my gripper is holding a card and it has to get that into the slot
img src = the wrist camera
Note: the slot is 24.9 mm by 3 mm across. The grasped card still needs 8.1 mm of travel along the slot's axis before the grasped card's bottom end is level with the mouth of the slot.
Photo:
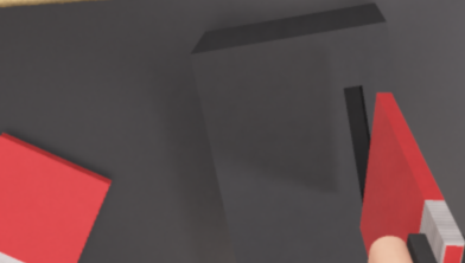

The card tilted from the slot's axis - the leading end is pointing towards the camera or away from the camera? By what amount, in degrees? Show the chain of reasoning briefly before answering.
If it were straight, the card would be seen about 26° from end-on
It's seen about 35° from end-on
Its tail end leans 35 - 26 = 9° away from the camera, so its leading end points towards the camera
Answer: Towards, 9°
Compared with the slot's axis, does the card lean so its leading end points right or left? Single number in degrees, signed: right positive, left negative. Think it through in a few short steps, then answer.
Leading end at (374, 162)
10 mm back along its center line: (389, 203)
If it were straight, that would be at (383, 194)
The difference has a component of 4.1 px right
At about 7.43 px/mm, that's 4.1 / 7.43 = 0.6 mm
Its tail end leans asin(0.6 / 10) = 3° that way, so its leading end points left
Answer: -3
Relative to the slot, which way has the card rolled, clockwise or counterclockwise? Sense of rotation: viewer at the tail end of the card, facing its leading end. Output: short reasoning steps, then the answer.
Across its leading end, its midline runs from (367, 162) to (381, 163)
Matched to the slot, that would run from (367, 164) to (381, 161)
So it's rolled about 13° clockwise
Answer: Clockwise
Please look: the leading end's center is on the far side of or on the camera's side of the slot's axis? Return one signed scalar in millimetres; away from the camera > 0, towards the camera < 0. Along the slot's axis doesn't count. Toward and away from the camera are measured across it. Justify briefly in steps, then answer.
Leading end at (374, 162), slot at (364, 157)
Gap along the axis ≈ 8.1 mm
Pushed straight in, it lands at (369, 141)
Its miss has a component of 14.3 px towards the camera
Scale that way ≈ 5.62 px/mm
Offset = 14.3 / 5.62 = 2.5 mm
Answer: -2.5
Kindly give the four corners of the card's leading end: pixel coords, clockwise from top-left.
(376, 92), (391, 92), (373, 226), (359, 226)
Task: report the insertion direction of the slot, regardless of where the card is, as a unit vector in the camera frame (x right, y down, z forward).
[0.09, -0.25, 0.96]
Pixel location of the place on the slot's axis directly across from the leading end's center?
(369, 179)
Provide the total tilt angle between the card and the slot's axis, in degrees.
10°
